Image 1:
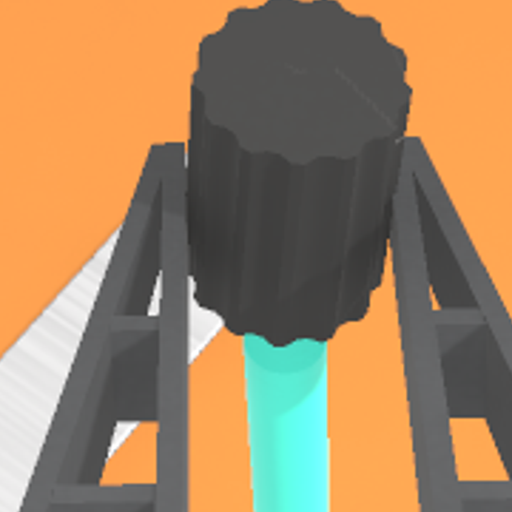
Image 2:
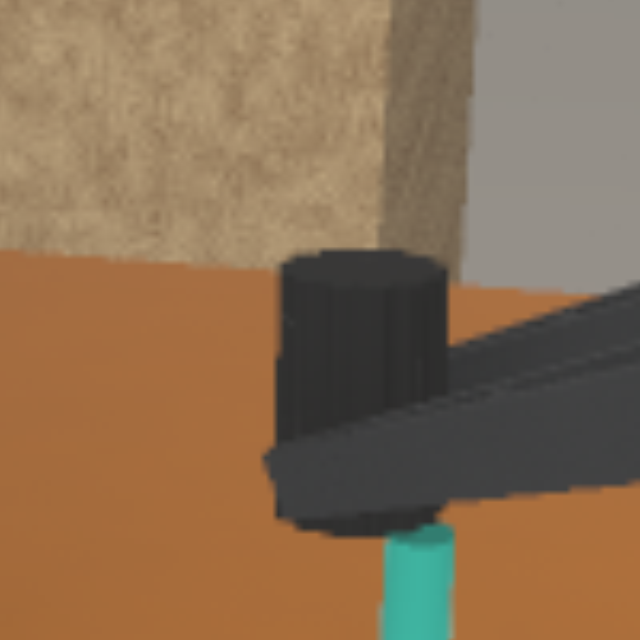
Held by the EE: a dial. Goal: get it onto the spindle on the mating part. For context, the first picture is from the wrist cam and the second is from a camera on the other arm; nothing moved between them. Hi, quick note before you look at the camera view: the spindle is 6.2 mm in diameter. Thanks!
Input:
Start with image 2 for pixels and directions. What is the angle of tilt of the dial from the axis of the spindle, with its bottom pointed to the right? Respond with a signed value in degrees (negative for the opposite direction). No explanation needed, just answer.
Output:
1.9
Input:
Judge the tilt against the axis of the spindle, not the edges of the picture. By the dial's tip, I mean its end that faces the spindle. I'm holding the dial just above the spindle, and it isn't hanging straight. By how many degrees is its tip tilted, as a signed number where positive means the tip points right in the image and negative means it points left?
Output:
1.9°
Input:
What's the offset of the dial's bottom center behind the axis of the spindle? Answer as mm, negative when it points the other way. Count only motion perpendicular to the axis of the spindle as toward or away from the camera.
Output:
1.9
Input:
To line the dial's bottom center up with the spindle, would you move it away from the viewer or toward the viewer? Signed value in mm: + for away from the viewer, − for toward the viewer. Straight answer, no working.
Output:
-1.9
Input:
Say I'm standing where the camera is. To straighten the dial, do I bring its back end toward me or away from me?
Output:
Toward
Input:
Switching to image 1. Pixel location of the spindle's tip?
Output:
x=284, y=336
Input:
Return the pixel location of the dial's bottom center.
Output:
x=282, y=262
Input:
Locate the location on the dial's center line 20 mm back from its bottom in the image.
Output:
x=299, y=97
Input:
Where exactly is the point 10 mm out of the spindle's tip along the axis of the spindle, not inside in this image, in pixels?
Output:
x=282, y=266
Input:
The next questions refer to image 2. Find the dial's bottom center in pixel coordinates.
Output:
x=359, y=511
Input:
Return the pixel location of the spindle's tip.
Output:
x=421, y=532
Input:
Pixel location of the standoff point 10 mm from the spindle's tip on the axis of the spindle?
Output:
x=427, y=427
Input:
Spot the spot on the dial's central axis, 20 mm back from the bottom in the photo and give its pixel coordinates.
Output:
x=362, y=292
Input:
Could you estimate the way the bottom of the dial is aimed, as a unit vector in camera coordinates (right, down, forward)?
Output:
[-0.02, 0.98, 0.20]
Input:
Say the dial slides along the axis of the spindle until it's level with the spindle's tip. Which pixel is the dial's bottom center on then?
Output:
x=358, y=520
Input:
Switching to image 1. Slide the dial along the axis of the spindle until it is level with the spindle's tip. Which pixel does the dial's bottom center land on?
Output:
x=282, y=268
